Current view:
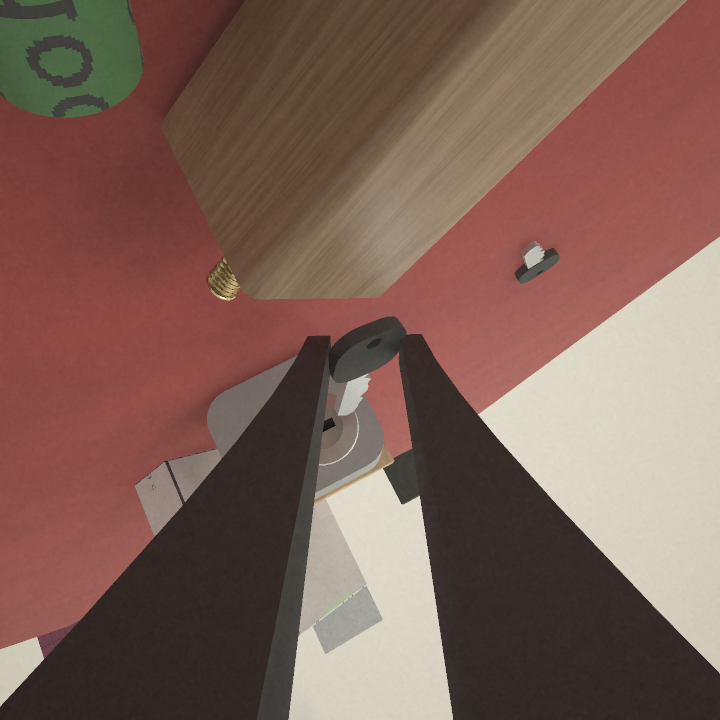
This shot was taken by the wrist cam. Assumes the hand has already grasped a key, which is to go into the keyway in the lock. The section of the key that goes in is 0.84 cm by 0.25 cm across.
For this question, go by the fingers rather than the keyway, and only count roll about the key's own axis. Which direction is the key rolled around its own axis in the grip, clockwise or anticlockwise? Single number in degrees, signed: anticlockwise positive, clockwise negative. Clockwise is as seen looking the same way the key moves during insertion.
29
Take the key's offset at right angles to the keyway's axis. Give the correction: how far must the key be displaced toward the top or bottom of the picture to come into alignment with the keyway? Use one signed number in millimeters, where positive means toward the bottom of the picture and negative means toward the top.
+1.7 mm
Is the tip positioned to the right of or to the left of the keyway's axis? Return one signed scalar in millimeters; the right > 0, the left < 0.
9.3
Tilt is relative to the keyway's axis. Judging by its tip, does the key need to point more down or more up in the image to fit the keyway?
up
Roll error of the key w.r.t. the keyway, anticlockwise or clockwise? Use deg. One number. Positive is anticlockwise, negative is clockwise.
1
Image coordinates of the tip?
(346, 410)
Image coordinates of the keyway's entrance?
(321, 427)
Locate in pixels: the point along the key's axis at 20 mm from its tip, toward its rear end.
(357, 378)
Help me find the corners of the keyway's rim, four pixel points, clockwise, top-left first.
(307, 429), (331, 417), (336, 425), (311, 438)
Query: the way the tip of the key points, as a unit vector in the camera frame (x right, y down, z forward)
[-0.16, 0.50, 0.85]
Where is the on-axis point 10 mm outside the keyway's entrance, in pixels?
(319, 422)
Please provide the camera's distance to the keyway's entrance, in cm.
18.2 cm
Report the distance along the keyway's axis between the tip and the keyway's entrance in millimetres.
Can't tell exactly from nearly end-on: probably 7 to 26 mm. A side view would help.
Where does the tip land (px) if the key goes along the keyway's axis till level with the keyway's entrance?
(349, 422)
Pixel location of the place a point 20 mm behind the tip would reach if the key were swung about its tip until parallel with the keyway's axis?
(344, 396)
